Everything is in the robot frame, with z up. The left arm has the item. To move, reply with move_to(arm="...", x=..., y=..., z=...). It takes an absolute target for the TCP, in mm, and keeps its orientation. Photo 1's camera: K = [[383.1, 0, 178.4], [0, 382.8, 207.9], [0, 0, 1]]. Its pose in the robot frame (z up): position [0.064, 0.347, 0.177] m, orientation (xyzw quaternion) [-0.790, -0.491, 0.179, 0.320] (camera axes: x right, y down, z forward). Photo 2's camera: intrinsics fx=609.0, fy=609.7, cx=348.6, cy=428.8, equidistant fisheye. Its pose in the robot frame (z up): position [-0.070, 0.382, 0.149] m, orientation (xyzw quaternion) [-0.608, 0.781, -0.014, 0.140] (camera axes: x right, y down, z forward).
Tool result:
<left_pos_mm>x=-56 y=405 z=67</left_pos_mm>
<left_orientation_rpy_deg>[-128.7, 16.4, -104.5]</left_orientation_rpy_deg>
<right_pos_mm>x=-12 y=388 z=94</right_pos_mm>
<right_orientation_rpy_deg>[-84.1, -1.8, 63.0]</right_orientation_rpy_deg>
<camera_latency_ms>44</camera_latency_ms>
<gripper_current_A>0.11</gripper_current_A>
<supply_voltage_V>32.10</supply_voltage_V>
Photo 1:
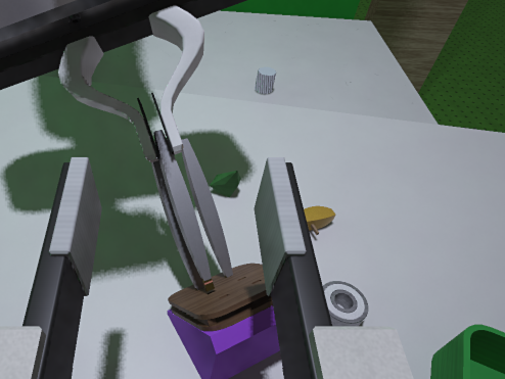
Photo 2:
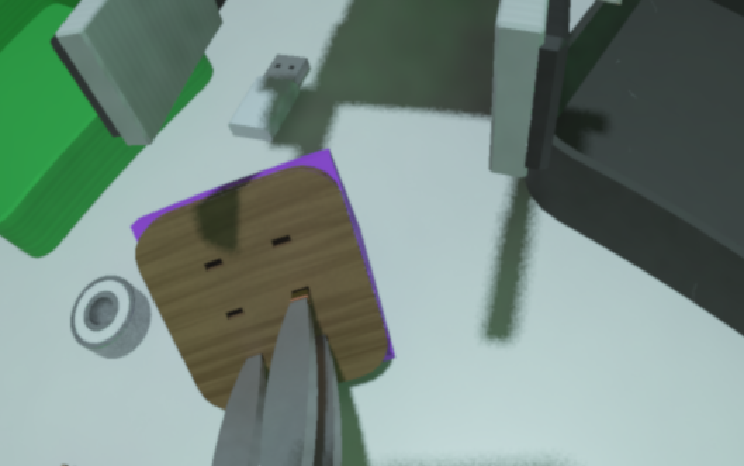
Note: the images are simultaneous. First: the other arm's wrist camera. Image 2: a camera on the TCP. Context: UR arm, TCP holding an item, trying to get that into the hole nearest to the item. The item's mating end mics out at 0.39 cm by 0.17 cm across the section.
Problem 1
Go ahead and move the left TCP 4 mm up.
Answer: move_to(arm="left", x=-56, y=405, z=71)
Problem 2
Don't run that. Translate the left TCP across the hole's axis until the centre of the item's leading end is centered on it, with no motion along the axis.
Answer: move_to(arm="left", x=-56, y=405, z=67)
